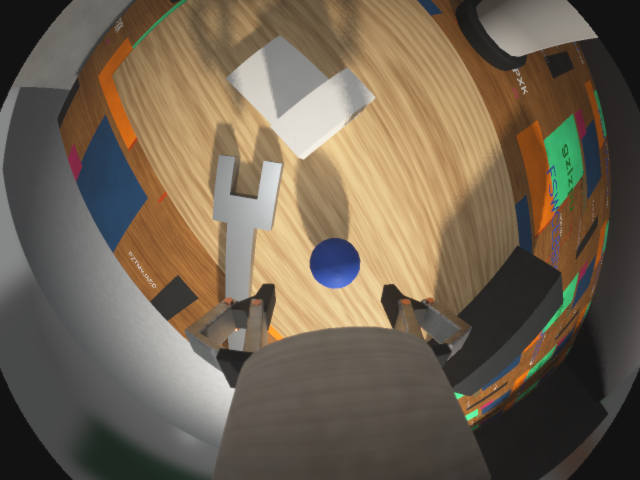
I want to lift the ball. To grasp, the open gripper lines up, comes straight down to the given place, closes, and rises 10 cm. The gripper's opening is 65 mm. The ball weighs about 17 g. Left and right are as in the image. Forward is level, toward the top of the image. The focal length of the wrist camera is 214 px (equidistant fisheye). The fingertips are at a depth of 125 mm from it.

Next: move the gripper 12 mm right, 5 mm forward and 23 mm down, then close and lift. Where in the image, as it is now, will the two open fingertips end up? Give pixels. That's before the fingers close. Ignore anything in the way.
[297, 267] and [389, 268]

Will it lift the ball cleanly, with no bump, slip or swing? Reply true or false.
false

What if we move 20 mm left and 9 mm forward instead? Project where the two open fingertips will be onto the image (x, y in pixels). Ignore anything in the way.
[241, 279] and [351, 282]

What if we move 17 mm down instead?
[279, 278] and [375, 279]

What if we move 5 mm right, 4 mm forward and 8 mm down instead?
[284, 280] and [386, 280]

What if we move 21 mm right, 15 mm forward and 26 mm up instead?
[308, 299] and [436, 294]

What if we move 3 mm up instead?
[274, 295] and [383, 295]

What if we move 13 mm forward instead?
[273, 273] and [385, 274]

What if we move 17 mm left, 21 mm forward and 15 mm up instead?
[234, 274] and [363, 277]

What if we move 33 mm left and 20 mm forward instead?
[218, 262] and [329, 265]
